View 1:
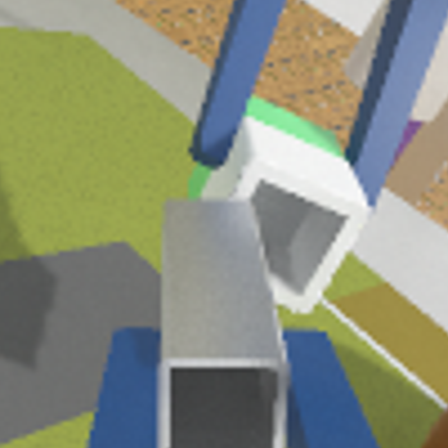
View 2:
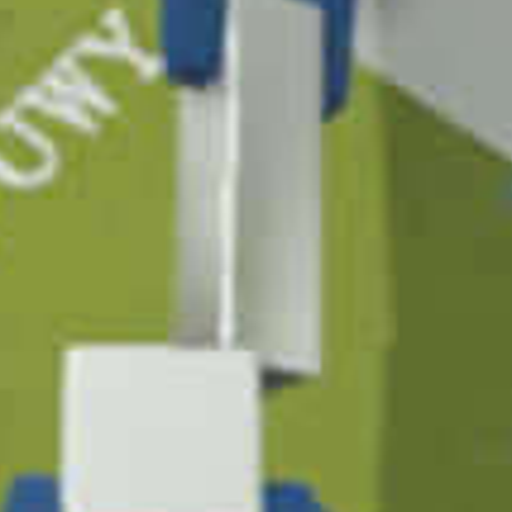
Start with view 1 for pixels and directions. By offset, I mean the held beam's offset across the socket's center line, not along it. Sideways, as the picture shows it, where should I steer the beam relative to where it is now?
Further right

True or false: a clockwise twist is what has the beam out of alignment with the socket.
False

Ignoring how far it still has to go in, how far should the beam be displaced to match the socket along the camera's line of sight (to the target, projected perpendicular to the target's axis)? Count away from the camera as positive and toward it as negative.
+3.2 mm

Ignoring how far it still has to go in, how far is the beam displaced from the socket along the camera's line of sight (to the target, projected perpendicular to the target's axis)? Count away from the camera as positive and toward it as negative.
-3.2 mm

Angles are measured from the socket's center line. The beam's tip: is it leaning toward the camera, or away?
away
